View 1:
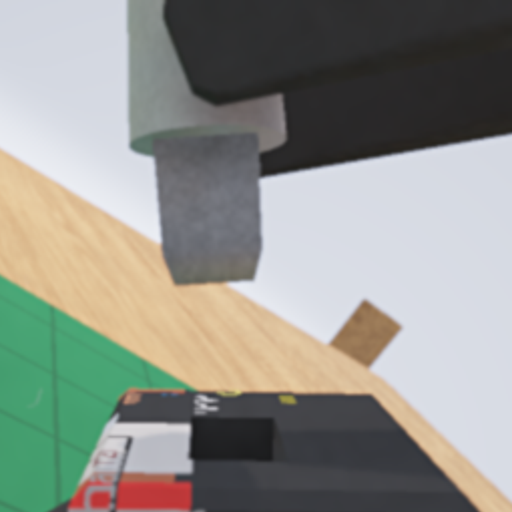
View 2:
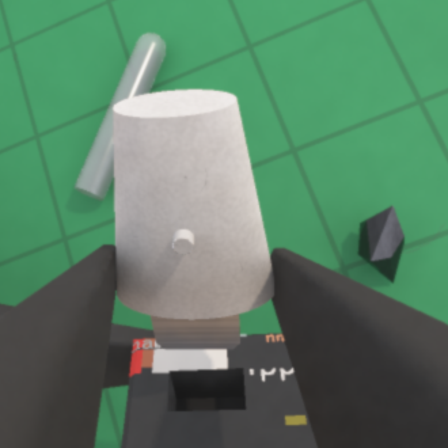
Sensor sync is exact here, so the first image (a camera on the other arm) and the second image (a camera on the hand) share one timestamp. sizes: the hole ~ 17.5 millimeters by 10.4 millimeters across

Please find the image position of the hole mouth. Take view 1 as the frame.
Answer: (235, 437)
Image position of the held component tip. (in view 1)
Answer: (216, 279)
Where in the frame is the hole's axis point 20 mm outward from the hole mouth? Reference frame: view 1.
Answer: (241, 253)
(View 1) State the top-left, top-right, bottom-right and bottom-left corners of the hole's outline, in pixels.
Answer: (190, 416), (274, 418), (289, 461), (187, 460)
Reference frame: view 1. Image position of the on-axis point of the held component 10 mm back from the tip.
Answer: (209, 178)
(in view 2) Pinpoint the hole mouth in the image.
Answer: (206, 389)
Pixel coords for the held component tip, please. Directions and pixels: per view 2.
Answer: (199, 334)
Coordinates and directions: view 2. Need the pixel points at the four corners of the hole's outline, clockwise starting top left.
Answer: (169, 370), (243, 367), (246, 409), (166, 411)
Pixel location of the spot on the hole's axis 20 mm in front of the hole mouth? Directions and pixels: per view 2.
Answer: (197, 336)
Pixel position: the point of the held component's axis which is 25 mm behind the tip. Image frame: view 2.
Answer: (189, 240)
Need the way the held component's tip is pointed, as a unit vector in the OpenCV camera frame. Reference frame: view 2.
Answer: [0.11, 0.78, 0.62]
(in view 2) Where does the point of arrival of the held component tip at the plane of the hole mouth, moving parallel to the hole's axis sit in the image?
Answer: (207, 379)
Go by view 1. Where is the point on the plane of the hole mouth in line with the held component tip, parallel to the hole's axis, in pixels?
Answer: (212, 436)
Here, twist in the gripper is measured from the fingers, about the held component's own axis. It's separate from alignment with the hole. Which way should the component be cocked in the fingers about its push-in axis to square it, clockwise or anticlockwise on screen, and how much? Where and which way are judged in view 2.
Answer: anticlockwise, 6°
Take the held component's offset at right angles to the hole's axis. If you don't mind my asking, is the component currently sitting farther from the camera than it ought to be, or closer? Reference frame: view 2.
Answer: farther
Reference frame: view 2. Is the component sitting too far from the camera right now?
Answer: Yes
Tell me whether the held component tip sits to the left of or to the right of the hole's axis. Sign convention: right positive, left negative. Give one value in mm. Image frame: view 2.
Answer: 1
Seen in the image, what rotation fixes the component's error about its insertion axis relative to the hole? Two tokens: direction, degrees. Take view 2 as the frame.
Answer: anticlockwise 2
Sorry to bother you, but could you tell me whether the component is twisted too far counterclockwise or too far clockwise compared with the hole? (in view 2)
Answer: Clockwise
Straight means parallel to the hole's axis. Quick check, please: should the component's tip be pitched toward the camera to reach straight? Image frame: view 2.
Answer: No
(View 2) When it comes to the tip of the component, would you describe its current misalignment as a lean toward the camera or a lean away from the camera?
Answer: Toward
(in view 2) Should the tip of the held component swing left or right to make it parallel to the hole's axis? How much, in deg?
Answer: 2 deg right
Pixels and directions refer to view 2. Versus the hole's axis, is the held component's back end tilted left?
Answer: No
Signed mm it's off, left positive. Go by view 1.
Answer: 3 mm
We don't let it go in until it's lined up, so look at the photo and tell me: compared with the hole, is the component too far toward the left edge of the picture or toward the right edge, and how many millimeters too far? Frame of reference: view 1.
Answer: Toward the left edge, 3 mm
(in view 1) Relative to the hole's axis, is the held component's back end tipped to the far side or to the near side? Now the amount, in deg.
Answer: 1 deg to the far side
